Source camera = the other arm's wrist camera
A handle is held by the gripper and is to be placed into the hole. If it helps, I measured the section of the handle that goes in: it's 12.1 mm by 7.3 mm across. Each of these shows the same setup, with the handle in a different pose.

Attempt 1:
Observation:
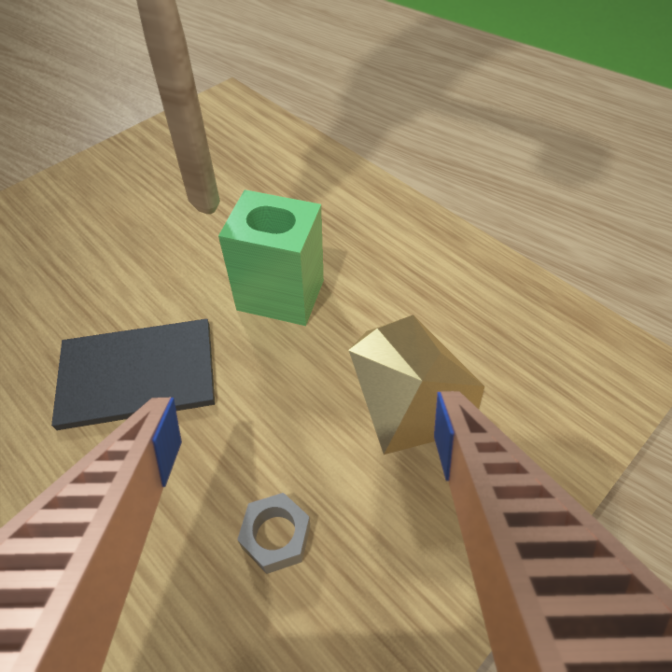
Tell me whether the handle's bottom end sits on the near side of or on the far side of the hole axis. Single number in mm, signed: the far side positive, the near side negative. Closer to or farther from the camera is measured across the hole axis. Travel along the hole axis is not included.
8.6

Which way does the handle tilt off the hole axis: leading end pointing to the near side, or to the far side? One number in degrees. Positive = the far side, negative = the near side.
-3.1

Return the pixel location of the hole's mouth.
(270, 219)

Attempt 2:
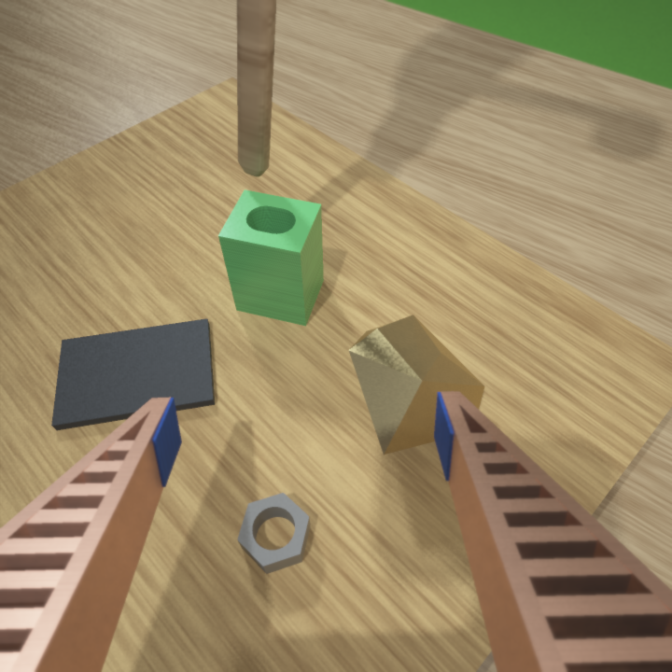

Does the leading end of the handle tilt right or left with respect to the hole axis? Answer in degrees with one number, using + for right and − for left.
-8.2

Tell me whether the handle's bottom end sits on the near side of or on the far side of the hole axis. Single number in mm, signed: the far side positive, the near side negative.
23.3

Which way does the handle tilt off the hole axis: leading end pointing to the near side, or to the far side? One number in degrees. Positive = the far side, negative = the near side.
-2.4

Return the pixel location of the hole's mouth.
(270, 219)

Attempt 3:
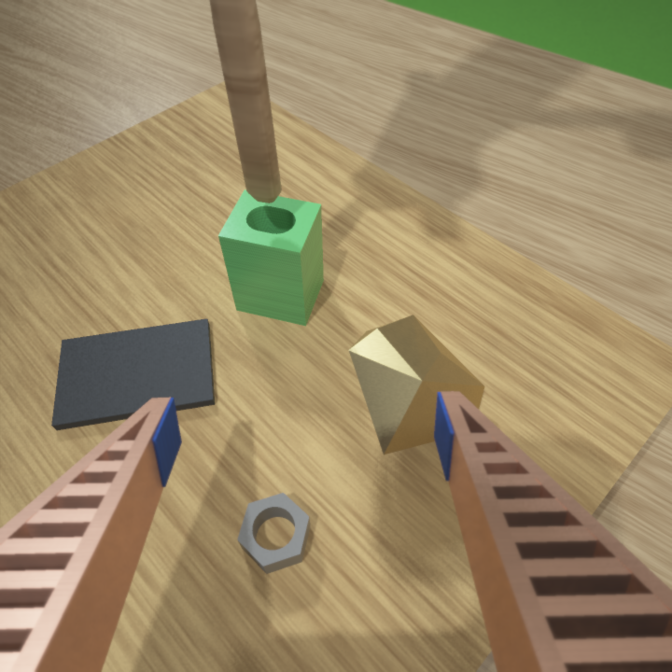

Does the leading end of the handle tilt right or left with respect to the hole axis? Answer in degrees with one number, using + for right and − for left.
1.2

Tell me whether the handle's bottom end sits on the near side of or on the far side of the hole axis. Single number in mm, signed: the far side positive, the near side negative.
-0.3

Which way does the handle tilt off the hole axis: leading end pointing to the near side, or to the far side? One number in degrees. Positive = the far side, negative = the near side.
2.6

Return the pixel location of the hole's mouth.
(270, 219)

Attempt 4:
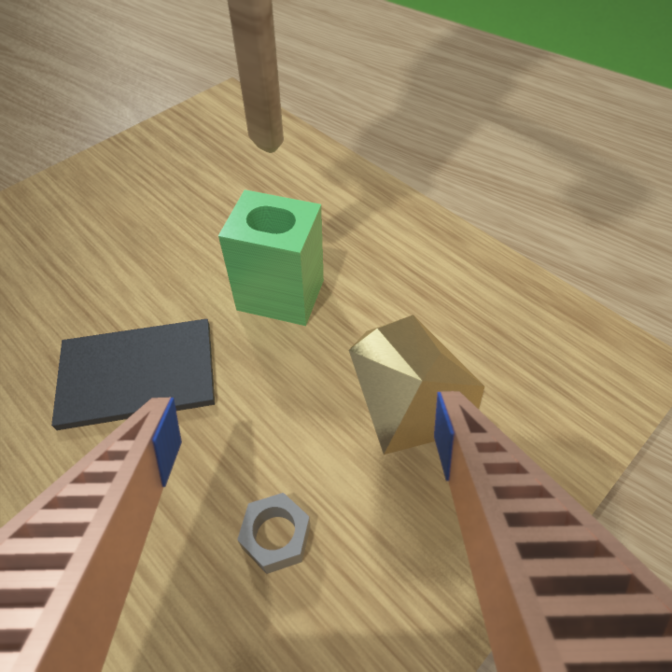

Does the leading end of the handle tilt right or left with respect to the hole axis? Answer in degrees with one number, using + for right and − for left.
0.0

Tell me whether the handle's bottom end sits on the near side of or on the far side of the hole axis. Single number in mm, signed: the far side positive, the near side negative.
5.9

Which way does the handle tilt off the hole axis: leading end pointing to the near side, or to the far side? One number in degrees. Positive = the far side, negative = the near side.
8.0

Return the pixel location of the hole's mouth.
(270, 219)

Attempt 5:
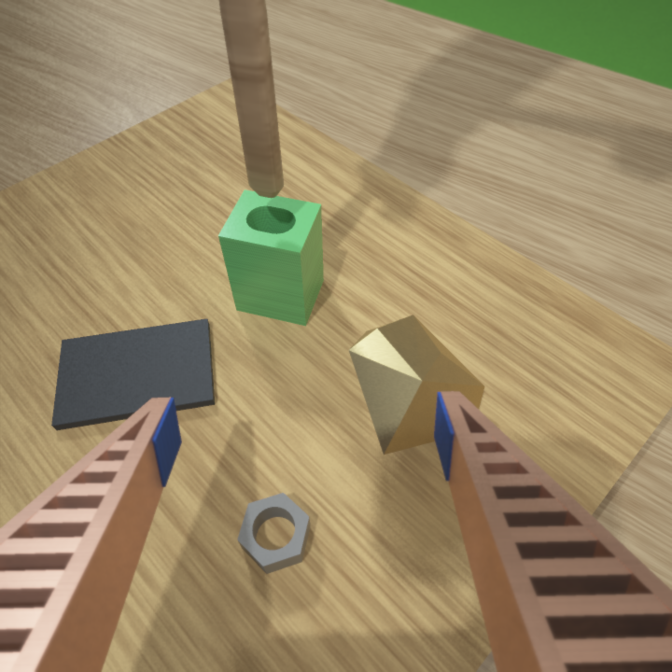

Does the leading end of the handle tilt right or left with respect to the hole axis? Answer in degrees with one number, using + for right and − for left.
0.0

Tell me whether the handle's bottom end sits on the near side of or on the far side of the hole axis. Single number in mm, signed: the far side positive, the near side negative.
0.0

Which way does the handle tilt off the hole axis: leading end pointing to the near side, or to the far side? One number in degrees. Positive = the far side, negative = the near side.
0.0

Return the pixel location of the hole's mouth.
(270, 219)

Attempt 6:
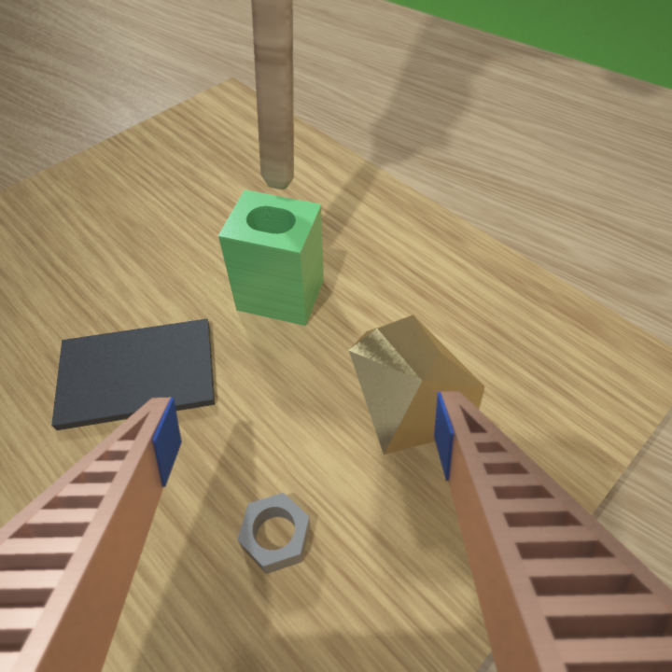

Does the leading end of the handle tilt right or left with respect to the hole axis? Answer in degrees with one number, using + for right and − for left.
-4.3

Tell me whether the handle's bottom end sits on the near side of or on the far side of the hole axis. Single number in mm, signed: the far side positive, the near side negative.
8.3

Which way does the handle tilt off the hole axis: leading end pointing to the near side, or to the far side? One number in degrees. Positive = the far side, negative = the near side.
-10.6

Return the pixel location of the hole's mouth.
(270, 219)

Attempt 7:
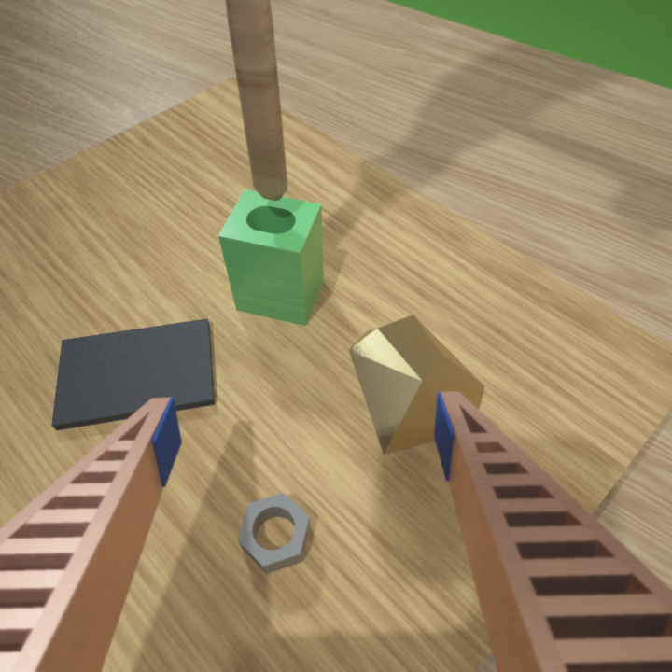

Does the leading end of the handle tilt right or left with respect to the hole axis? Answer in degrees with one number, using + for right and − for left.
0.0

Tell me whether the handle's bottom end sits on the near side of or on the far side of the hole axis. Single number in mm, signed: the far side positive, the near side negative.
2.5

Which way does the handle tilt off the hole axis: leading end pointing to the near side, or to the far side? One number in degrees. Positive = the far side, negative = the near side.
0.0

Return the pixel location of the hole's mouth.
(270, 219)

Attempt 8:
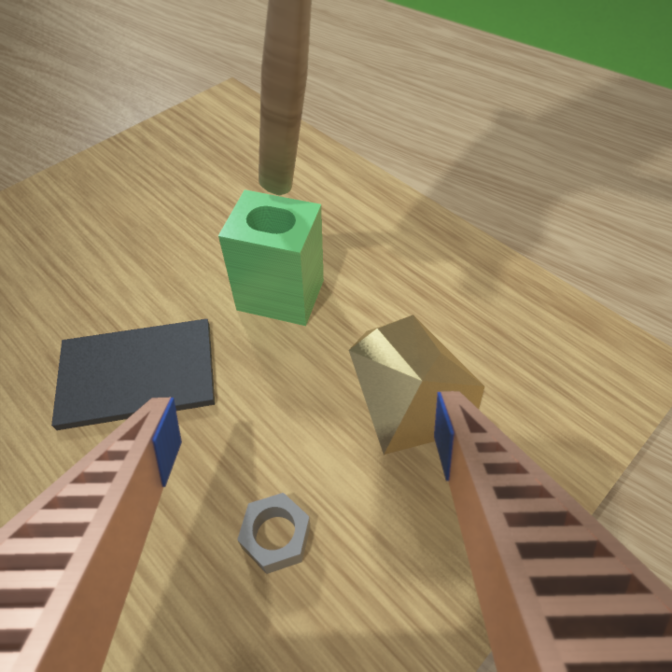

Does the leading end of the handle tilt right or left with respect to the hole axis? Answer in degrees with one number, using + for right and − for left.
-5.6

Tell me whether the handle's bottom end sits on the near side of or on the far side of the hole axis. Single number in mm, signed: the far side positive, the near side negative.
9.8

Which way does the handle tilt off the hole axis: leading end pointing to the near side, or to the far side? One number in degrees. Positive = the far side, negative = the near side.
20.8

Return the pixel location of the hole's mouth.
(270, 219)
